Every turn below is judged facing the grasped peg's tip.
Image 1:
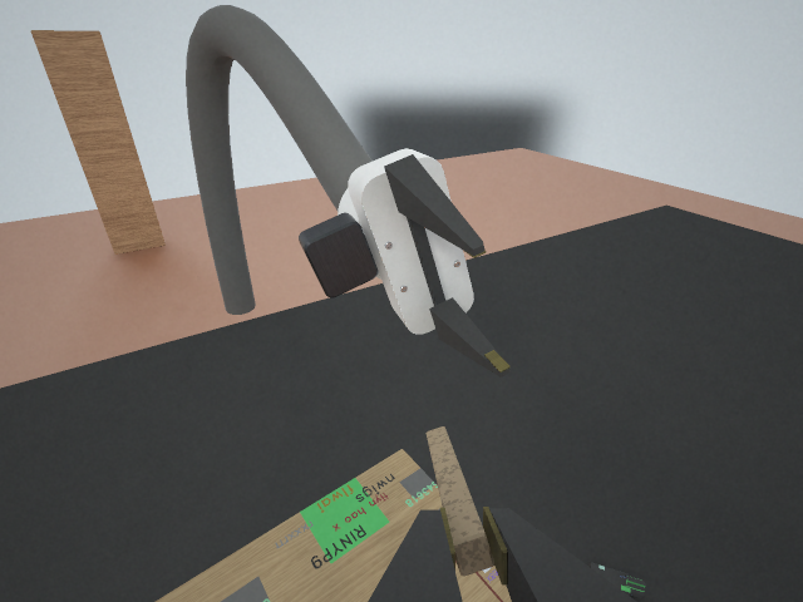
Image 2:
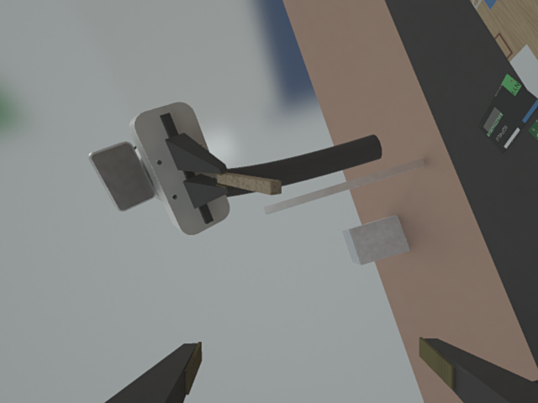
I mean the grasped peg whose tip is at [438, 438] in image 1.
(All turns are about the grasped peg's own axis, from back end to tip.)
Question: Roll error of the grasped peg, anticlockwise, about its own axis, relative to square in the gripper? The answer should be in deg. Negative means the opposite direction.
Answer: -18
